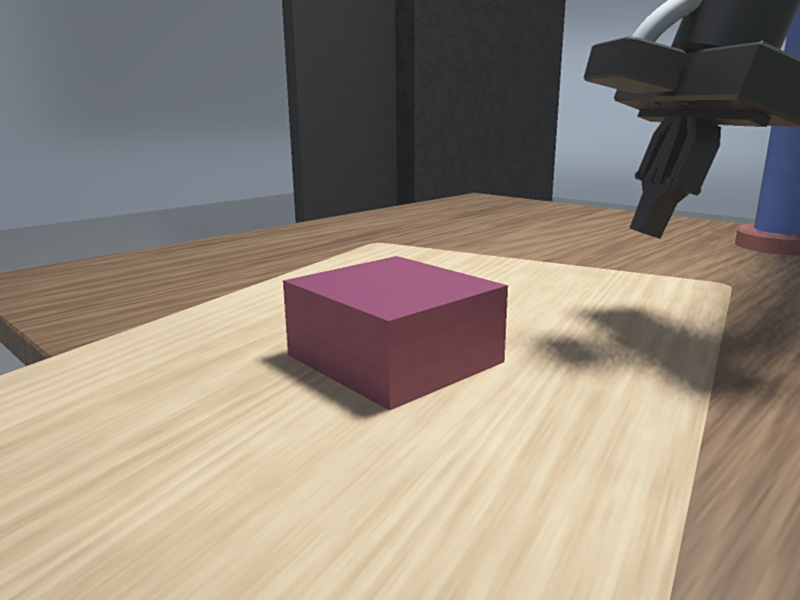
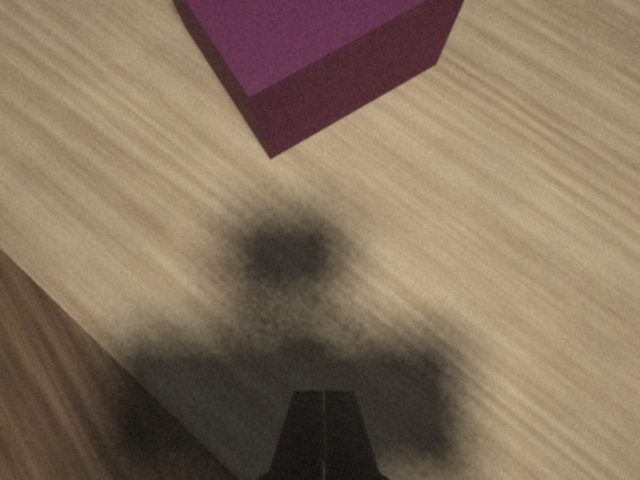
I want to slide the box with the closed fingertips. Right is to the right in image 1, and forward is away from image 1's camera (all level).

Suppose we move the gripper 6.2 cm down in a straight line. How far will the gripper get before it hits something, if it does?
All the way
